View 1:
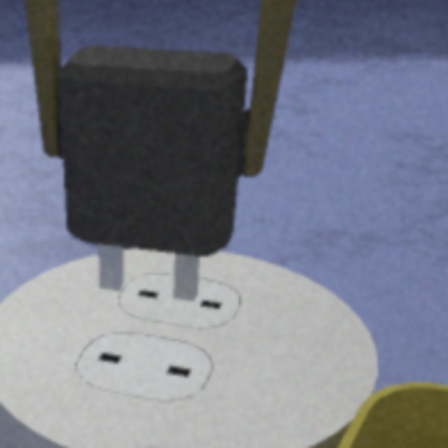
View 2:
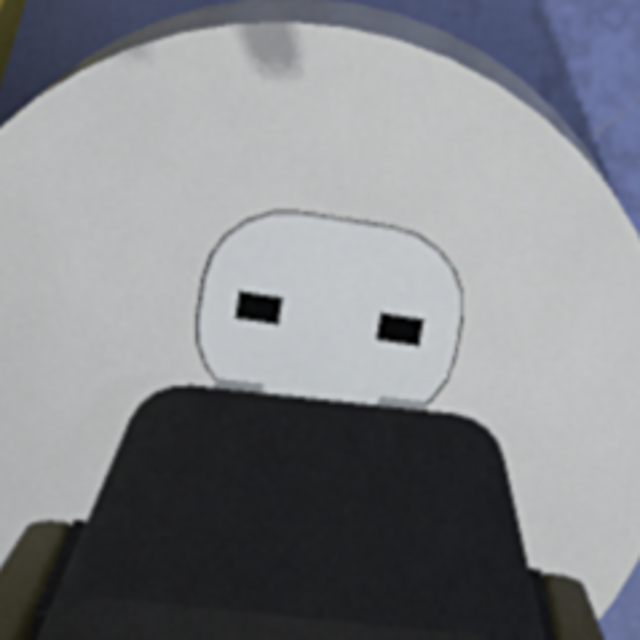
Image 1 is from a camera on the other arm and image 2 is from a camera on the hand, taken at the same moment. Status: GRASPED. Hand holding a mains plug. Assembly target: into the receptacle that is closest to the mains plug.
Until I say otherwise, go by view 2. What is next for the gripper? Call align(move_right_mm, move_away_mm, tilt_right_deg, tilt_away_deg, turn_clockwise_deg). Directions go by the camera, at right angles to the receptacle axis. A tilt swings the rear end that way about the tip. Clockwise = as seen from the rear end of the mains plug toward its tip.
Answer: align(0.1, -1.4, 0, 2, 2)
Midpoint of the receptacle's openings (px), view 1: [144, 364]
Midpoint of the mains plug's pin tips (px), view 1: [147, 292]
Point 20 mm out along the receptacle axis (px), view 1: [146, 308]
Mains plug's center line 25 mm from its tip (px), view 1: [149, 213]
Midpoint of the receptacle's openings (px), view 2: [329, 318]
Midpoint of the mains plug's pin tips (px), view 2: [320, 402]
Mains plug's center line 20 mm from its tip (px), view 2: [313, 476]
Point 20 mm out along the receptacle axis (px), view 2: [323, 377]
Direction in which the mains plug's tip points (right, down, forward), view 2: [-0.03, -0.12, 0.99]
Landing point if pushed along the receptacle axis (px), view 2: [328, 327]
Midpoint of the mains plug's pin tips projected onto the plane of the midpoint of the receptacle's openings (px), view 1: [145, 362]
